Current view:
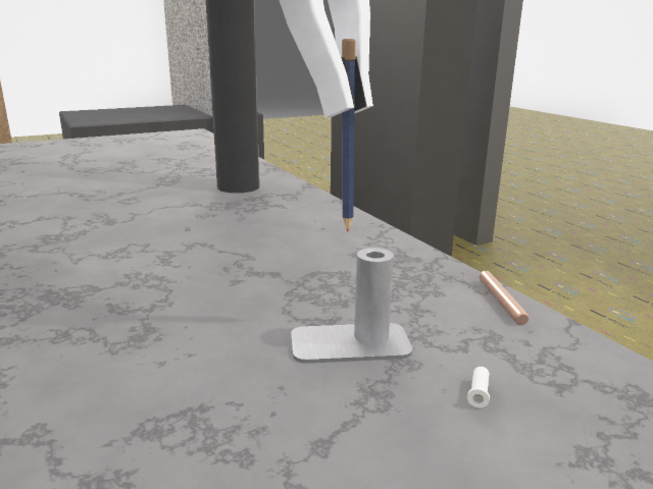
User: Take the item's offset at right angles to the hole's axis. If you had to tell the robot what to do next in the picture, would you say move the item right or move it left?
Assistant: I'd say move it right.
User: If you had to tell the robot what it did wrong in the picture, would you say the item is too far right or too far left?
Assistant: I'd say it's too far left.
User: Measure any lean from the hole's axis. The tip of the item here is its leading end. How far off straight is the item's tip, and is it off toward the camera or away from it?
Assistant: 2°, away from the camera
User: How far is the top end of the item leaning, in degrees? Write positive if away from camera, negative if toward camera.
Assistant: -2°
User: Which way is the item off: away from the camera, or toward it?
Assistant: away
